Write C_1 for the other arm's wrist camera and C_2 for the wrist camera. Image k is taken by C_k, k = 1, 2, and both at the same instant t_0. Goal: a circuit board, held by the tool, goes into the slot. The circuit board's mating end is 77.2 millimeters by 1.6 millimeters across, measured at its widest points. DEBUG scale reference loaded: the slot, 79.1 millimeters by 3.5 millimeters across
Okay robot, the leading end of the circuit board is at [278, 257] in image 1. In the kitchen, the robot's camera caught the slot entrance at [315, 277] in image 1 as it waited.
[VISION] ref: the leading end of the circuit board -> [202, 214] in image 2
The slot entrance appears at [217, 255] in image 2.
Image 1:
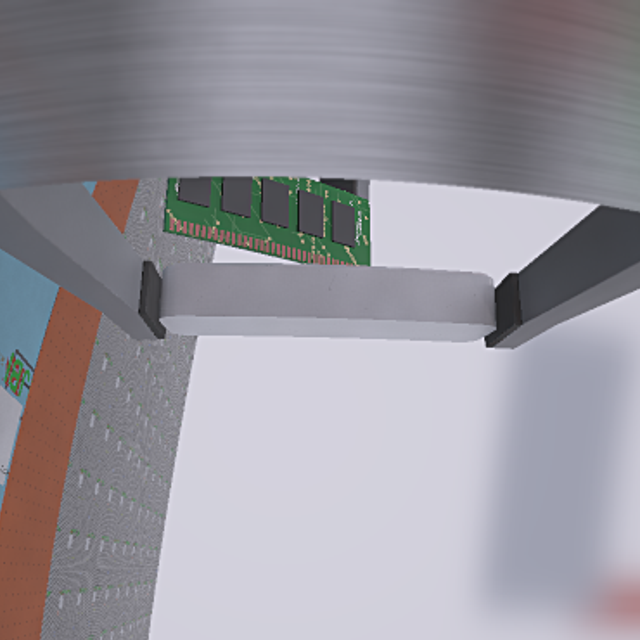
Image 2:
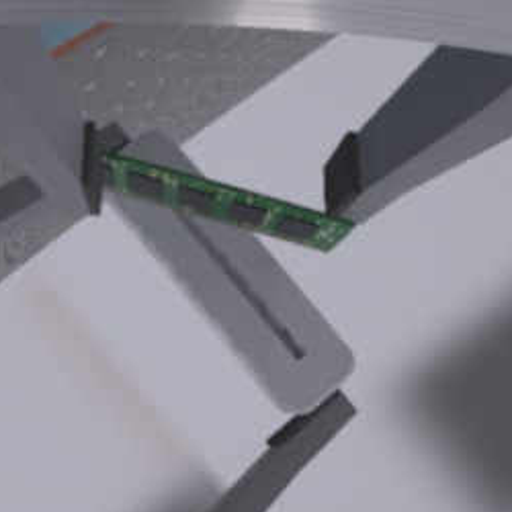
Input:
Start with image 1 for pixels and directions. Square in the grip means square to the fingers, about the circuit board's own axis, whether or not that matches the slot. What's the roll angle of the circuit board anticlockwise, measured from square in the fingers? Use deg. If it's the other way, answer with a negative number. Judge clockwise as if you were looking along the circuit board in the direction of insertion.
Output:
-15
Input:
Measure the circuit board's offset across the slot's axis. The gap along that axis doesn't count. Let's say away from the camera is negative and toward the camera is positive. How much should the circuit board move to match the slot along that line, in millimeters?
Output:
+3 mm
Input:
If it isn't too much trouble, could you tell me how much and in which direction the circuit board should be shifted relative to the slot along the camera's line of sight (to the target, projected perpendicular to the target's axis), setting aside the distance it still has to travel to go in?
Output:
3 mm toward the camera
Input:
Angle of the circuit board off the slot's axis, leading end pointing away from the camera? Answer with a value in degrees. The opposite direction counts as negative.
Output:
0
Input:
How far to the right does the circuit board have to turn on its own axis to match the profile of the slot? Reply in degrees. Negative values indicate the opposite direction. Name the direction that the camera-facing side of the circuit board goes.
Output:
-35
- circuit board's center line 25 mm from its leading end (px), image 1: [280, 185]
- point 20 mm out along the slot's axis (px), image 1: [315, 216]
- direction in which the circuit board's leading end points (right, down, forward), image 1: [-0.02, 1.00, -0.07]
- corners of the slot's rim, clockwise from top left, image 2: [130, 161], [139, 155], [306, 353], [297, 361]
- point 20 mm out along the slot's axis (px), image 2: [223, 240]
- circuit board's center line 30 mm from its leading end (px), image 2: [209, 182]
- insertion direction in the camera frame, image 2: [-0.02, 0.14, 0.99]
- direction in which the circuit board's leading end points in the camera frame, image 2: [-0.02, 0.14, 0.99]
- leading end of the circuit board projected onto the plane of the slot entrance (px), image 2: [200, 221]
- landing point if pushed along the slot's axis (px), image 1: [277, 279]
